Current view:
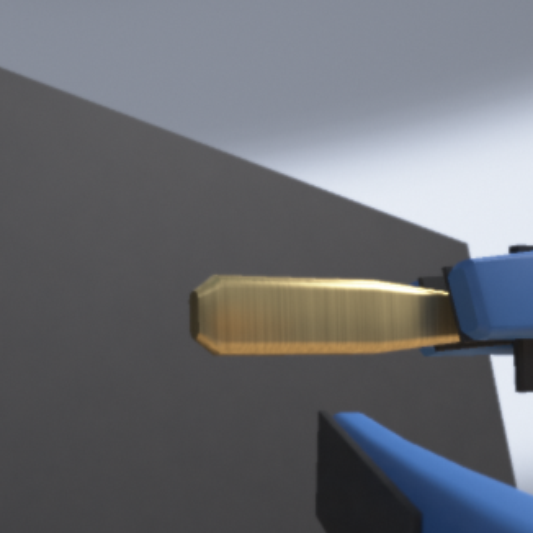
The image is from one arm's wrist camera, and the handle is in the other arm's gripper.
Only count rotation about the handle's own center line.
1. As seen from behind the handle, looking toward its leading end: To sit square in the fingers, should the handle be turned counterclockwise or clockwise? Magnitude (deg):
Clockwise, 12 deg
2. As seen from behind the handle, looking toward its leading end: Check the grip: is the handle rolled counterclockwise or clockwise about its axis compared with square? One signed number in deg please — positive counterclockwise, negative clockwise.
12
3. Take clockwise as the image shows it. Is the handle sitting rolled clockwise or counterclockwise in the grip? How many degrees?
Clockwise, 12 deg
